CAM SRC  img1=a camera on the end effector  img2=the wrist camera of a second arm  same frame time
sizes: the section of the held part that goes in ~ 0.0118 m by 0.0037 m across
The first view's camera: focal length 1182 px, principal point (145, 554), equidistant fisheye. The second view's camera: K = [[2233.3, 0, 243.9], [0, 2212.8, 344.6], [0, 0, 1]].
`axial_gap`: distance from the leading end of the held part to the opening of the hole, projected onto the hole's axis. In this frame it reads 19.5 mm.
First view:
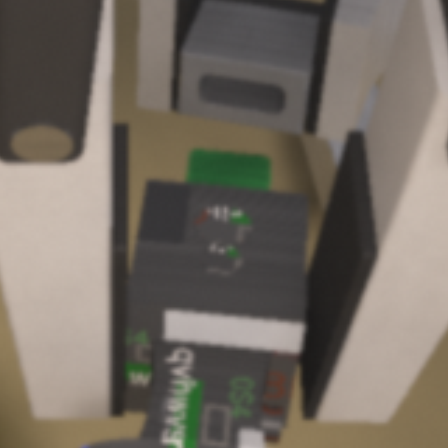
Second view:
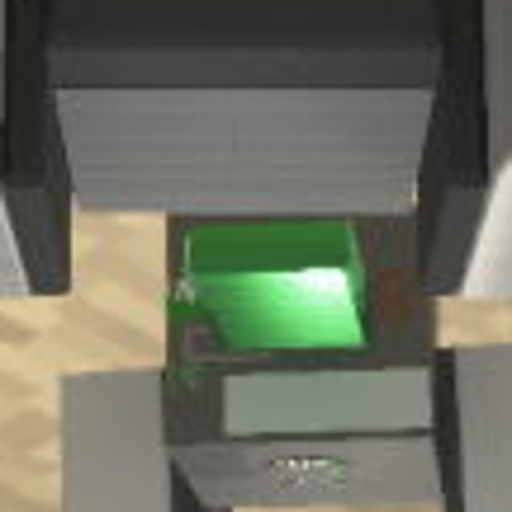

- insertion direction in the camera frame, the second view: [0.00, -0.29, -0.96]
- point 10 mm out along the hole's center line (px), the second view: (244, 184)
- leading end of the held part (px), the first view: (229, 161)
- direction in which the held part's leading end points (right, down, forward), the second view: [-0.13, -0.28, -0.95]
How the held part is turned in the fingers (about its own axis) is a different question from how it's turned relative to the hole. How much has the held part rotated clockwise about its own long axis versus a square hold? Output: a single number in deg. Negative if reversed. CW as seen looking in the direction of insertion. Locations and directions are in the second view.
0
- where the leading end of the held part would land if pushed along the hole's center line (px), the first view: (252, 90)
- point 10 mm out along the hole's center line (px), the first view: (229, 129)
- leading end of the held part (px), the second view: (268, 248)
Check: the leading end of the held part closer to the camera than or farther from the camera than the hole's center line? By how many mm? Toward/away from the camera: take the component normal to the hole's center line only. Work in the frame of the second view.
1.0 mm closer
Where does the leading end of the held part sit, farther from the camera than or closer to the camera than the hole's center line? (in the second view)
closer
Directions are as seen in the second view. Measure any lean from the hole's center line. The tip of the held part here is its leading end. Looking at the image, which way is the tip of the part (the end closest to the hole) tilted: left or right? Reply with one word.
left
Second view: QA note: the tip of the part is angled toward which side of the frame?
Left
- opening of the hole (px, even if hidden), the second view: (244, 125)
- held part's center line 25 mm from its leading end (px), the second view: (305, 349)
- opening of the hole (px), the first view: (241, 94)
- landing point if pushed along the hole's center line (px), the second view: (271, 141)
